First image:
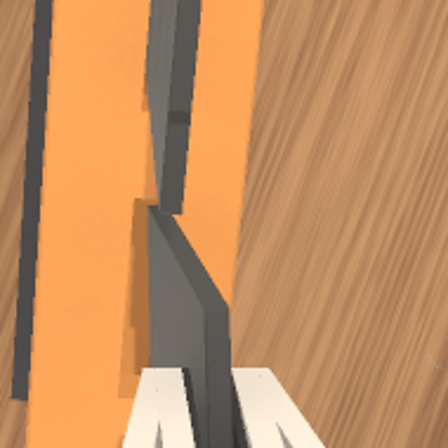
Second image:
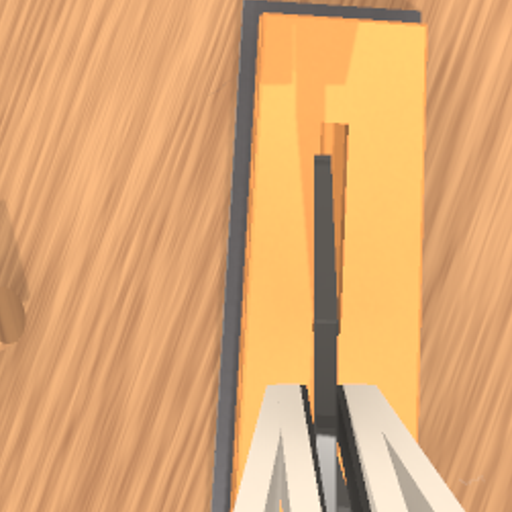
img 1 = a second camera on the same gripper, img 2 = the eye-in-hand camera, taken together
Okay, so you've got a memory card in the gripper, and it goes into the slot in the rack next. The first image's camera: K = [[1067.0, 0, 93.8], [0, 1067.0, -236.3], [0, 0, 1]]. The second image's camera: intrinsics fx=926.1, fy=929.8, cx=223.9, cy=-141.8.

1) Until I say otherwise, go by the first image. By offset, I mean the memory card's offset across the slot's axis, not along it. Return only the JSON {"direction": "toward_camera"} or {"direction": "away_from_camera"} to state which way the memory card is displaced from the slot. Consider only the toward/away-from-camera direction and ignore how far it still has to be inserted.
{"direction": "toward_camera"}
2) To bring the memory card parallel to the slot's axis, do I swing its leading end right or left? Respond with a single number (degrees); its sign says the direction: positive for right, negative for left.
7
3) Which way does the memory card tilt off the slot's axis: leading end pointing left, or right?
Left
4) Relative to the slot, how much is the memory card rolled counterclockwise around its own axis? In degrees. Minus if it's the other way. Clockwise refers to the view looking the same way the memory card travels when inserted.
4
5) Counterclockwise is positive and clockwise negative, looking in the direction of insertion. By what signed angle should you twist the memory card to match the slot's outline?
-4°
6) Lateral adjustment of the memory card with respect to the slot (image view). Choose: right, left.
Left
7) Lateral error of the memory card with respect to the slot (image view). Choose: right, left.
Right
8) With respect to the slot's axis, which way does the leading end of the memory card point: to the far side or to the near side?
Far side
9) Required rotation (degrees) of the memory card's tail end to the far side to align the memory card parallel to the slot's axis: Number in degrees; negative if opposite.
19
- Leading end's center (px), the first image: [158, 321]
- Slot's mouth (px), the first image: [141, 301]
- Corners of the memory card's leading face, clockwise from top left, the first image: [146, 204], [165, 203], [171, 441], [151, 442]
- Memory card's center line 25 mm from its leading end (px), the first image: [204, 430]
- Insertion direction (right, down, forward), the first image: [0.00, -0.20, 0.98]
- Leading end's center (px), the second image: [322, 245]
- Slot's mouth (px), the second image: [330, 225]
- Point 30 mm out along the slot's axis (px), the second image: [366, 283]
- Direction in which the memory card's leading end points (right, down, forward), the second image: [0.09, -0.15, 0.98]
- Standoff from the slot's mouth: 0.0050 m
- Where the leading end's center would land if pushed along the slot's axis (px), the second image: [318, 237]
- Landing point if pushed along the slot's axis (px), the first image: [156, 289]
